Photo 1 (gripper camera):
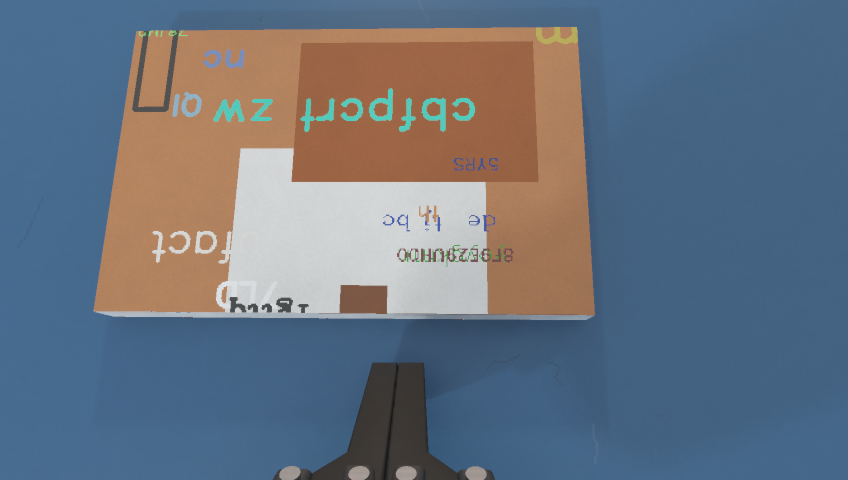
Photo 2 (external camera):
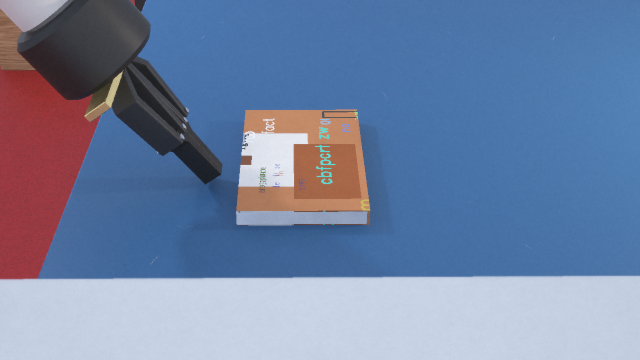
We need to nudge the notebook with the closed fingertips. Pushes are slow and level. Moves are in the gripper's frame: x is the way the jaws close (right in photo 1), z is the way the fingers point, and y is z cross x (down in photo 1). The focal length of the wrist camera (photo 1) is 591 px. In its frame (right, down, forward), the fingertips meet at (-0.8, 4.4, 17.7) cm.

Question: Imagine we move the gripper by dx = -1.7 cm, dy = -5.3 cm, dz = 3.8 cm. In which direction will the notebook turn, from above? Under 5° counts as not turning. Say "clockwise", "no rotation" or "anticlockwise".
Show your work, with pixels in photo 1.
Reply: The push goes from (398, 385) to (349, 181).
In photo 1, it goes mostly up.
The center of mass is at (350, 169).
The push's line passes through the center of mass.
Pushing up, through the center of mass, slides it with almost no turn.
Answer: no rotation

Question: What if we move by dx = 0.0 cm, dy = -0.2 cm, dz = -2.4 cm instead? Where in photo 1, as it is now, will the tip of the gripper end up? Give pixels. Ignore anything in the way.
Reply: (392, 433)
